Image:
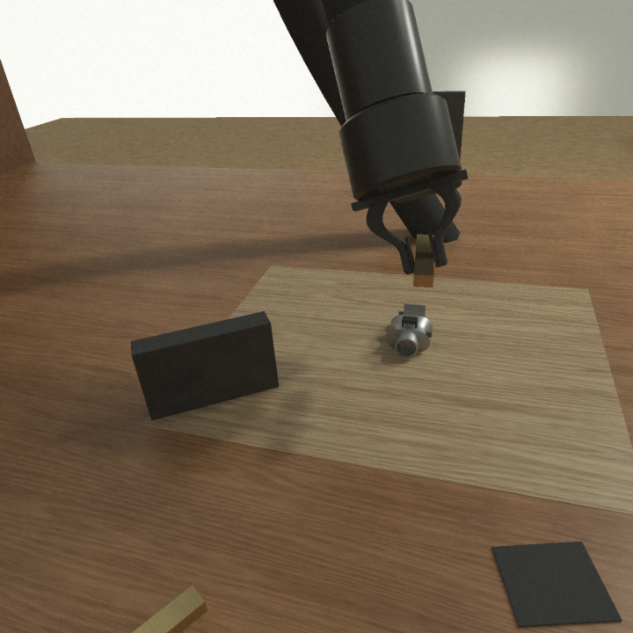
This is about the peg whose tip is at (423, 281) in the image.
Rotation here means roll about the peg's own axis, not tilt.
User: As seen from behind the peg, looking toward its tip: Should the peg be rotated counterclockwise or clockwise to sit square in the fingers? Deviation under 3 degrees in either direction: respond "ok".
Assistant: Clockwise

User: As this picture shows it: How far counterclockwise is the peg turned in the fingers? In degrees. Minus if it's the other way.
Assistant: -18
